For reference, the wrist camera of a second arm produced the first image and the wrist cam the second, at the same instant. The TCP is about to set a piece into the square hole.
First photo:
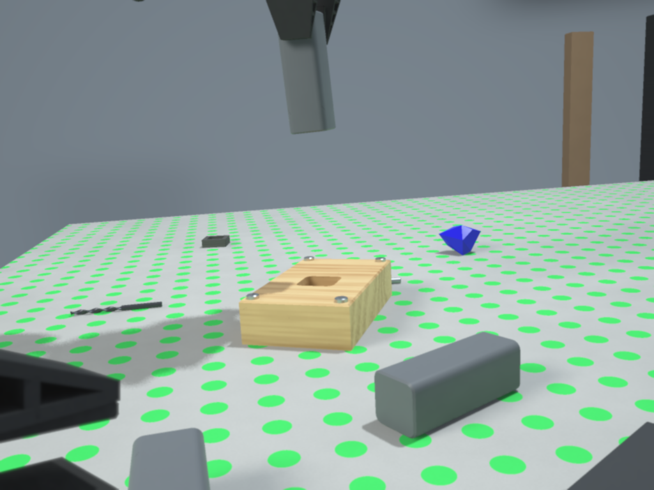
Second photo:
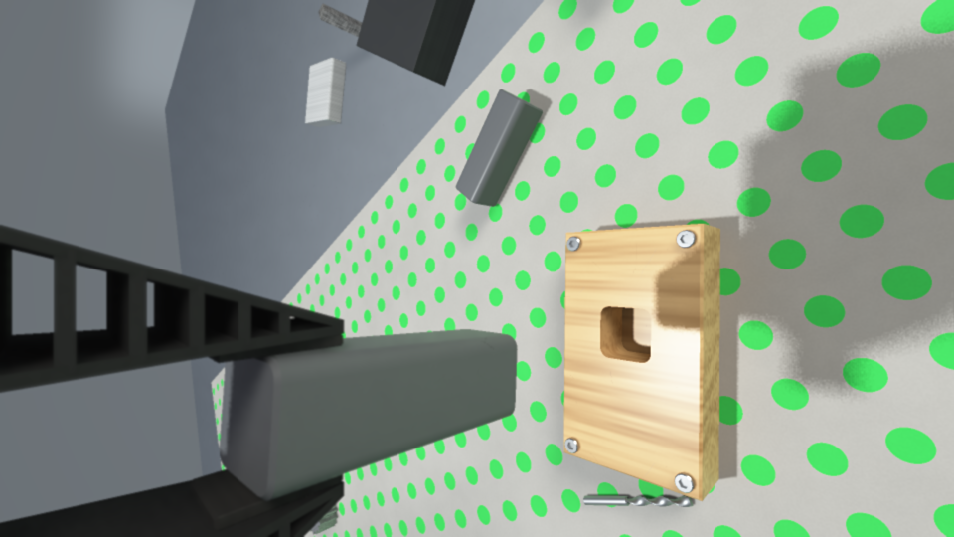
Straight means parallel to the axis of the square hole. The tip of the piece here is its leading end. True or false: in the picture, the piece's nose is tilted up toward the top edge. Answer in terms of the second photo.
False

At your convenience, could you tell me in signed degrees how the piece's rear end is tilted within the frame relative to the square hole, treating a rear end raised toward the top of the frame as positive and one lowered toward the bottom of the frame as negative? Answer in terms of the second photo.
+2°
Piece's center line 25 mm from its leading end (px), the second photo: [414, 384]
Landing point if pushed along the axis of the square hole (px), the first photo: [321, 280]

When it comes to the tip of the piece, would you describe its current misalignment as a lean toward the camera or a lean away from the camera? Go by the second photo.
Away

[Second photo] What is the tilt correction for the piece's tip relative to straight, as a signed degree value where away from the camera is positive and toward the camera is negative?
-4°
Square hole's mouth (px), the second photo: [624, 333]
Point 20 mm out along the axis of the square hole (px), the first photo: [317, 245]

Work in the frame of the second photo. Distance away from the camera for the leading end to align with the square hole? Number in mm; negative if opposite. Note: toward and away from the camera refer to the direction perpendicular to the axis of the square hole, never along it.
-1

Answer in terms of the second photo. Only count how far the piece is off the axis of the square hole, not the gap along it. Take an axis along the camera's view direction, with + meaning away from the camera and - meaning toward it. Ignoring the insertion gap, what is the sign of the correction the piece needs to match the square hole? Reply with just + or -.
-

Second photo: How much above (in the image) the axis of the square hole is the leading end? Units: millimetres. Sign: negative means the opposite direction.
-1

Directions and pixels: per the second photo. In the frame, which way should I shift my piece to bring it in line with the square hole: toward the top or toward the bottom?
top
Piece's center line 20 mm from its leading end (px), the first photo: [309, 93]
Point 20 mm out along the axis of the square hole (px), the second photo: [601, 339]
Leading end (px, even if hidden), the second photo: [486, 370]
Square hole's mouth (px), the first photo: [319, 281]
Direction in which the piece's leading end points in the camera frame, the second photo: [0.64, 0.06, 0.76]
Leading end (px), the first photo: [313, 131]
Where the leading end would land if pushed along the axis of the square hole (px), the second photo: [622, 337]
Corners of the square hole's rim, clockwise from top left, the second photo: [600, 305], [651, 309], [650, 364], [600, 356]
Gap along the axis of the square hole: 82 mm
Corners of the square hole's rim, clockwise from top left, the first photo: [294, 285], [307, 275], [343, 276], [332, 286]

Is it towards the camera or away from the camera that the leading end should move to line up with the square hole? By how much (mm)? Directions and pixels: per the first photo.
1 mm towards

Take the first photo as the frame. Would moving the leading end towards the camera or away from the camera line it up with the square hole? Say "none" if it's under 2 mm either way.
none

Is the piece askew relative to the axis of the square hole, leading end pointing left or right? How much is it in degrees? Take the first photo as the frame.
4 degrees right

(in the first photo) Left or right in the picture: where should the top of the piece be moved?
Right
